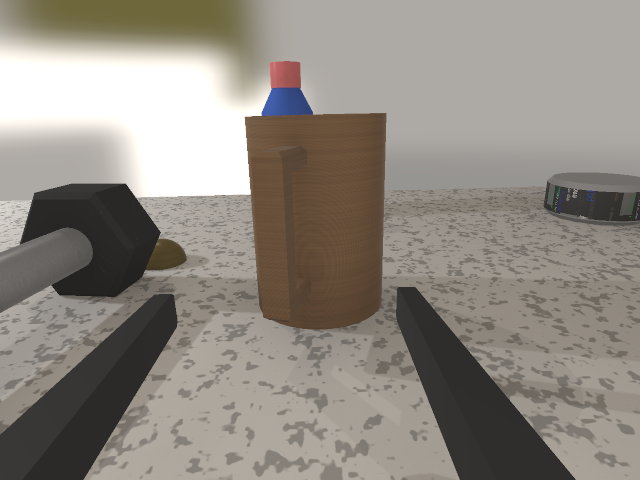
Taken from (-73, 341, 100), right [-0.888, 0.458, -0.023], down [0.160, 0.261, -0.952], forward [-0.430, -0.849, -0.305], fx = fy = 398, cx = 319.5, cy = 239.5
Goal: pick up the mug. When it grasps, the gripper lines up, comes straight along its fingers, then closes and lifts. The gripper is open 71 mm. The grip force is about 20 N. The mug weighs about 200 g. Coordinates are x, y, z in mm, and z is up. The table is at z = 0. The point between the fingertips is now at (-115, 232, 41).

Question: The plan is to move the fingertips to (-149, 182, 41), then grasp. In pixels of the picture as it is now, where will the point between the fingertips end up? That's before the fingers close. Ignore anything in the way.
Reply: (312, 245)

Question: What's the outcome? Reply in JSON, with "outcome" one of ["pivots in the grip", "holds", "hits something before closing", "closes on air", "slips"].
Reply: {"outcome": "holds"}

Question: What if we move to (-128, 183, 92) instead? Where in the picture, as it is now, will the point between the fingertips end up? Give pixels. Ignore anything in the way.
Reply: (263, 134)
